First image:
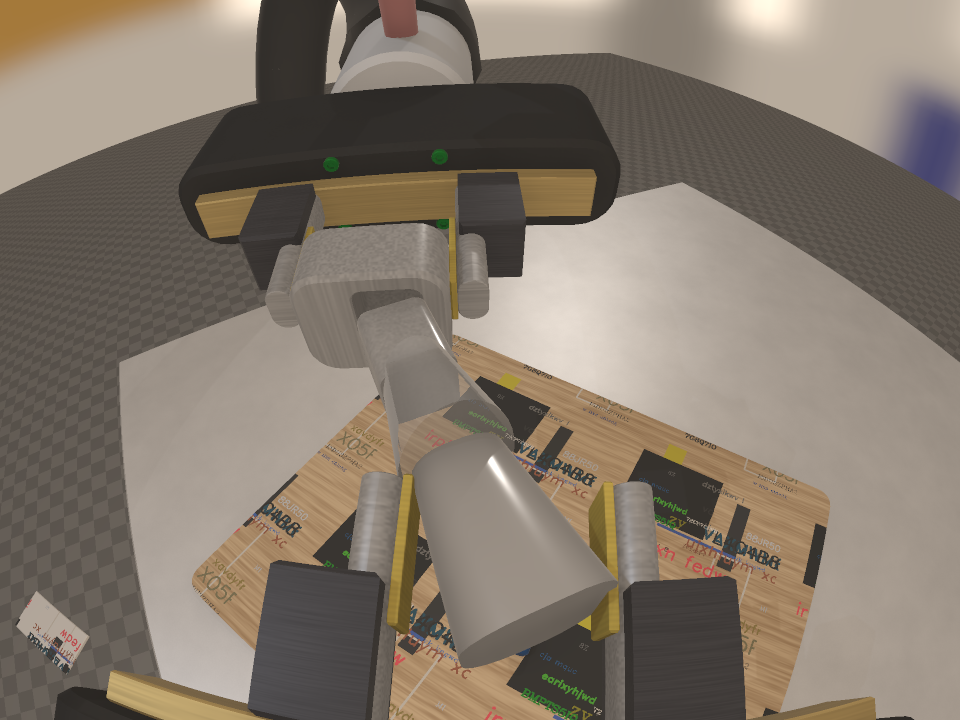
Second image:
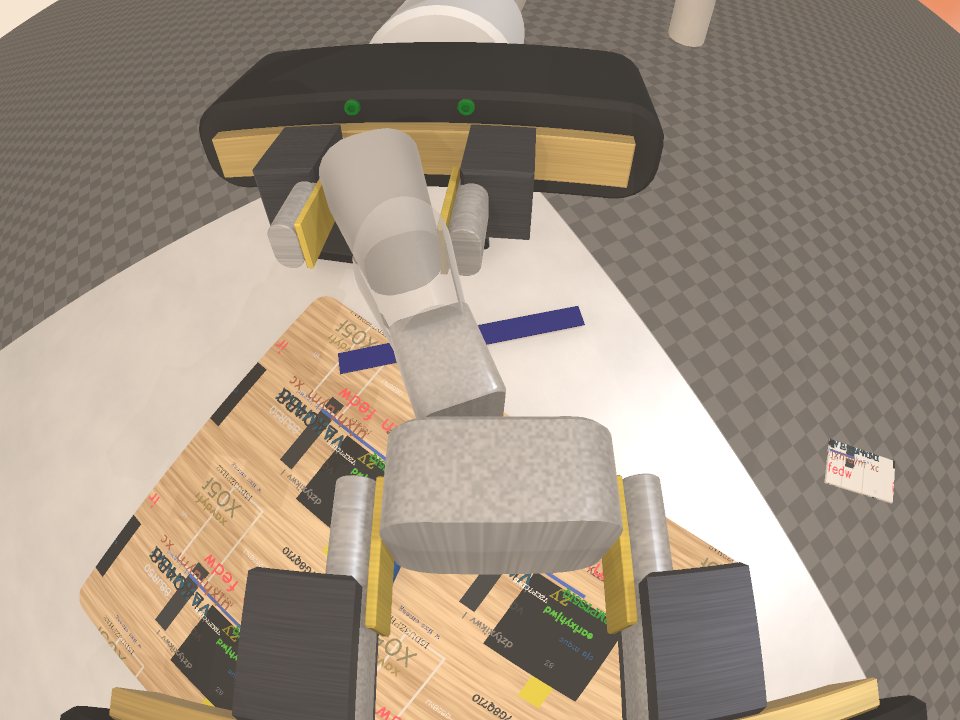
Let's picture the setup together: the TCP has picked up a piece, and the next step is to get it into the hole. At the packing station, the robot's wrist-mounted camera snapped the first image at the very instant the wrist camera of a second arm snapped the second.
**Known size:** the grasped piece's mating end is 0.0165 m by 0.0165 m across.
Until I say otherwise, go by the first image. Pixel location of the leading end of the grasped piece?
(393, 329)
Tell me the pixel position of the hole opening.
(389, 315)
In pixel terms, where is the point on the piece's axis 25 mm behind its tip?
(429, 408)
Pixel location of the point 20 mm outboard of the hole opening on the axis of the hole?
(384, 383)
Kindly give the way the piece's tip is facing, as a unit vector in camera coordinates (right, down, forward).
[-0.40, -0.67, 0.63]
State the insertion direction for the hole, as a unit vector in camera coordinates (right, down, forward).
[-0.05, -0.79, 0.61]
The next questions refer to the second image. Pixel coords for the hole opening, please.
(473, 449)
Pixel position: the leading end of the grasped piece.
(465, 420)
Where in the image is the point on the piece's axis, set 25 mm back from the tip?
(424, 317)
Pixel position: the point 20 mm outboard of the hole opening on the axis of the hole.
(474, 360)
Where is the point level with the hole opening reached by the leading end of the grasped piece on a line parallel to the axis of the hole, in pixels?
(464, 446)
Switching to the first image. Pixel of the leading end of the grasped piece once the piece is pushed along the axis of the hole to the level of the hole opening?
(395, 312)
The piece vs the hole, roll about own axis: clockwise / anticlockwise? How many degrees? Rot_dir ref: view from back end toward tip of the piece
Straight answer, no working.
0°
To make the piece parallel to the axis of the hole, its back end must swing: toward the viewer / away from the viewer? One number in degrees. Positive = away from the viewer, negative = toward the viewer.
9
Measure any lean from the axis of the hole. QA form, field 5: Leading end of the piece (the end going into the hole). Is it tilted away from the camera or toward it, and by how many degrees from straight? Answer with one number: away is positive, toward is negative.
9°
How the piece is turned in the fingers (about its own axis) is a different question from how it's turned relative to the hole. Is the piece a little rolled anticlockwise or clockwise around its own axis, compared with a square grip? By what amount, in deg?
2° anticlockwise
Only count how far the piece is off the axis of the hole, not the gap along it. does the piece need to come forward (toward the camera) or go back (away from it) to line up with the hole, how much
back, 1 mm
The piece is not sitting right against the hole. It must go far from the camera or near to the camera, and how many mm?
Far from the camera, by 1 mm.
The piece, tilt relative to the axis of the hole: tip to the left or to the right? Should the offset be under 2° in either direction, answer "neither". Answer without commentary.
left
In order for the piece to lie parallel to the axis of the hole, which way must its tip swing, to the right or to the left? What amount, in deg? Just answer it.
19° right
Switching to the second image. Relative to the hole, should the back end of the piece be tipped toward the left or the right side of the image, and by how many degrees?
Toward the right side, 21 degrees
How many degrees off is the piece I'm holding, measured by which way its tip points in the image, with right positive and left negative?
21°
